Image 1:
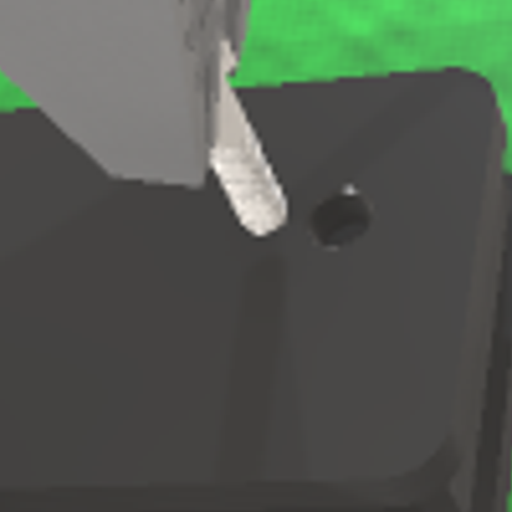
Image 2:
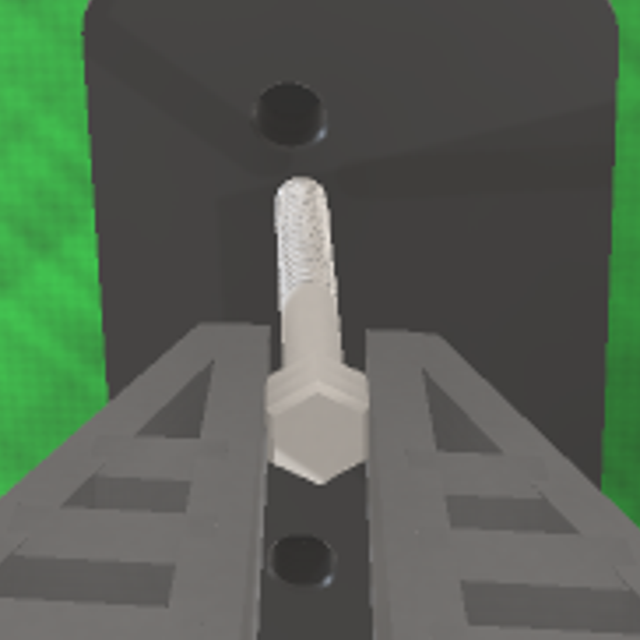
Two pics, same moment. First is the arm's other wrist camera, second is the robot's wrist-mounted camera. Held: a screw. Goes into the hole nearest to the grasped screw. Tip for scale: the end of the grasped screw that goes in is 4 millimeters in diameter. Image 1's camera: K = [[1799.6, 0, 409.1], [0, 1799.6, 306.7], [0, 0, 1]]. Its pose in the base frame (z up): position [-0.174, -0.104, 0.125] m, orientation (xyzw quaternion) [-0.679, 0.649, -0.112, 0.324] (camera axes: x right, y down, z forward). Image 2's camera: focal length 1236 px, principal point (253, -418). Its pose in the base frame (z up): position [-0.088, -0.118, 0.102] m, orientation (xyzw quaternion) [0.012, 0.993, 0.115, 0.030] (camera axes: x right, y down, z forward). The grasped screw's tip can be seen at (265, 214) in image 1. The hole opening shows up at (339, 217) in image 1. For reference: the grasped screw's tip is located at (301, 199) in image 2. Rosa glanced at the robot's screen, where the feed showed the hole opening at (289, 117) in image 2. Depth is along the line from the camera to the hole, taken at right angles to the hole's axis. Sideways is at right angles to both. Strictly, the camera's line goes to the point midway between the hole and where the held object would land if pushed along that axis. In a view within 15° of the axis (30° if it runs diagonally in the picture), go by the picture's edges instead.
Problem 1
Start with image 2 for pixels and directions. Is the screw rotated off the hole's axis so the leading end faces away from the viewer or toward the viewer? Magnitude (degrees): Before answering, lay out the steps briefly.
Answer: If it were straight, the screw would be seen about 40° from end-on
It's seen about 36° from end-on
Its rear end leans 40 - 36 = 4° toward the viewer, so its leading end points away from the viewer
=> 4° away
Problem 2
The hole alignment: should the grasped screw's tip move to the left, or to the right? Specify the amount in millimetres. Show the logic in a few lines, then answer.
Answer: Leading end at (301, 199), hole at (289, 117)
Gap along the axis ≈ 2.0 mm
Pushed straight in, it lands at (301, 180)
Its miss has a component of 14.5 px to the right
Scale that way ≈ 12.78 px/mm
Offset = 14.5 / 12.78 = 1.1 mm
=> 1.1 mm left
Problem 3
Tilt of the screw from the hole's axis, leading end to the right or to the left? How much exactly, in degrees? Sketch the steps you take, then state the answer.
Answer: Leading end at (301, 199)
20 mm back along its center line: (317, 415)
If it were straight, that would be at (294, 432)
The difference has a component of 21.7 px to the right
At about 16.33 px/mm, that's 21.7 / 16.33 = 1.3 mm
Its rear end leans asin(1.3 / 20) = 4° that way, so its leading end points to the left
=> 4° left
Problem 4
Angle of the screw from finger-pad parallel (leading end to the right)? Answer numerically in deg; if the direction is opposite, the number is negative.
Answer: -4
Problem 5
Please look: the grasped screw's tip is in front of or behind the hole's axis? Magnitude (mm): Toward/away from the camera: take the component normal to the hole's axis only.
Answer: 5.6 mm behind
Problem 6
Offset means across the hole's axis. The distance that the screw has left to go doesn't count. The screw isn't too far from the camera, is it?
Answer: Yes, it is.
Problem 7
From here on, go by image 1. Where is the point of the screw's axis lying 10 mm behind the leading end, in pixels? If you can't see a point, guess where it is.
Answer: (228, 140)
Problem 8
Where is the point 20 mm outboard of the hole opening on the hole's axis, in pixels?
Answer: (258, 47)
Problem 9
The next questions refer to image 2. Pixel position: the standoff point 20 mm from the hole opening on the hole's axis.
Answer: (280, 327)
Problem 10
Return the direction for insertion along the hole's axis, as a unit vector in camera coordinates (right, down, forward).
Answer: [0.06, -0.23, 0.97]
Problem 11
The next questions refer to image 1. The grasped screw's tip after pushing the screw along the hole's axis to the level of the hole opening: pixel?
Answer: (273, 229)
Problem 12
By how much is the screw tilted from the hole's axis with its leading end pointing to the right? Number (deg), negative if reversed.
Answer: -1
